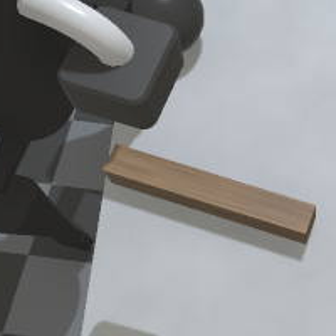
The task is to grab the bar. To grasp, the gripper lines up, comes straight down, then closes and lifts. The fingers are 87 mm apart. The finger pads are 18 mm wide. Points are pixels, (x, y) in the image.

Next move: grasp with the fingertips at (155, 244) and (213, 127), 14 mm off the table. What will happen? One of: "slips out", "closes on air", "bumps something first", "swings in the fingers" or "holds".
holds
